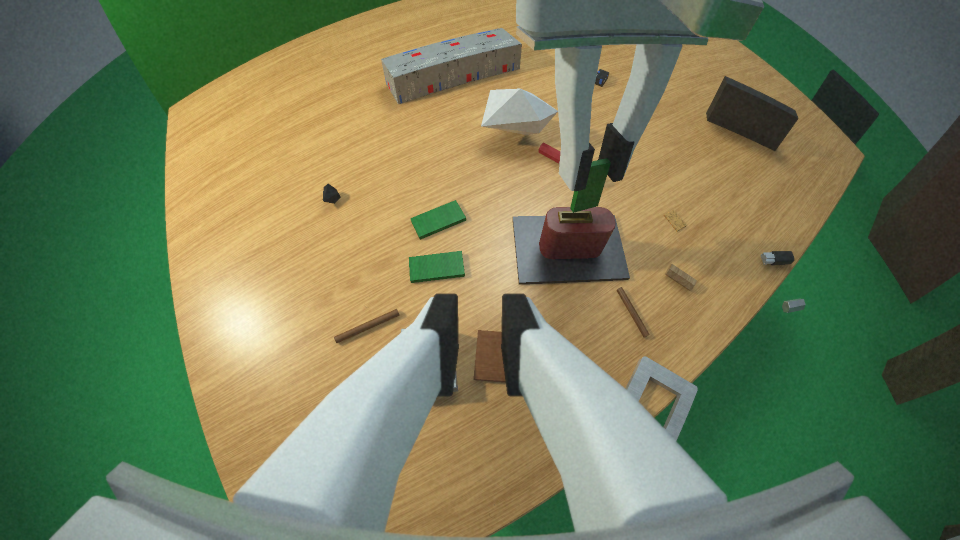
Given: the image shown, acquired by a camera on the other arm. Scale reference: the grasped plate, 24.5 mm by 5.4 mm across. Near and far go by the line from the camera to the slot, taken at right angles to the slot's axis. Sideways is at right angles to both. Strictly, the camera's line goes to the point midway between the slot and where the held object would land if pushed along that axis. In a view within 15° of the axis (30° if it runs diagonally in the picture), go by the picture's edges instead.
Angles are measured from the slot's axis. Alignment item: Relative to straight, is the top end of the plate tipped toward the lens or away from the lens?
The top end is tipped 5° away from the lens.
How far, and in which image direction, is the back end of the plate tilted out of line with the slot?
4° to the left
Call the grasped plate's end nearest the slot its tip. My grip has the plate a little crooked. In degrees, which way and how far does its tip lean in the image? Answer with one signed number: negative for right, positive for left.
-4°
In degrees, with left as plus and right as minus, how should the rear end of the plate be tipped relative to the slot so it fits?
-4°
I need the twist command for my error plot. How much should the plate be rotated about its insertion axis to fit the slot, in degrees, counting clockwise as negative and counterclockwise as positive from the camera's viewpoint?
-17°
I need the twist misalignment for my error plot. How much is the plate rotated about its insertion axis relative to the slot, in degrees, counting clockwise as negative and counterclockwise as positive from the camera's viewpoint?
17°
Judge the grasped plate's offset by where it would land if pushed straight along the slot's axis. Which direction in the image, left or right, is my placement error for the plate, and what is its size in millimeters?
Right, 4.1 mm
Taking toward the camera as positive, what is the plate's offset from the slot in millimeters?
-5.9 mm
